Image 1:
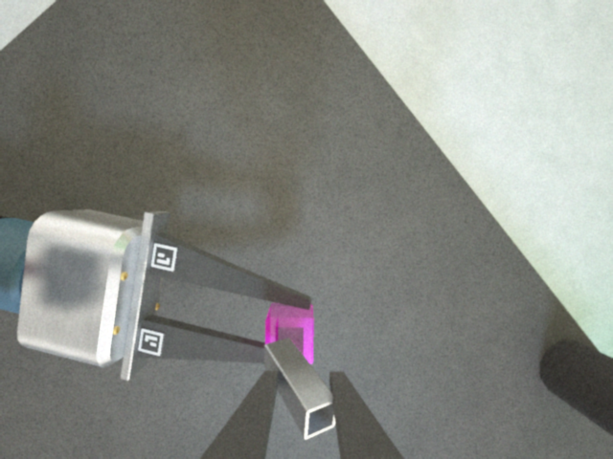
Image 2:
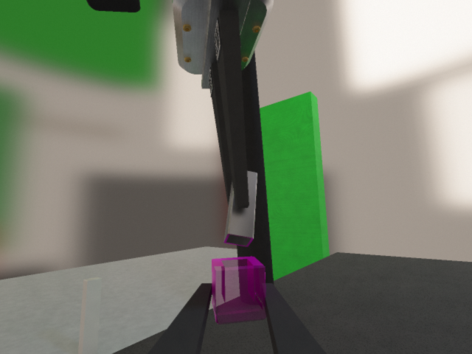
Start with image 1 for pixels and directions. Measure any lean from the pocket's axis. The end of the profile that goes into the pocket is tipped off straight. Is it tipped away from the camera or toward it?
toward

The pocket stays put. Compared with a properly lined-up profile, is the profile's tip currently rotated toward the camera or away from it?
The tip is rotated 8.9° toward the camera.

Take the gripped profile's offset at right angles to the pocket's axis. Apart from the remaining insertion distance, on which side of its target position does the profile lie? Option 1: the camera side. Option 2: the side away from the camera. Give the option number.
2

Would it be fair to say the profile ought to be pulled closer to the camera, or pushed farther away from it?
pulled

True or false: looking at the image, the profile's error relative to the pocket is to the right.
False

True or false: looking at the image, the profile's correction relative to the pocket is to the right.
True

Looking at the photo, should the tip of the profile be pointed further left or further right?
It should be pointed further right.

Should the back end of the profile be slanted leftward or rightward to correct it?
It should be slanted leftward.

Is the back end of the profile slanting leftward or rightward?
It slants rightward.
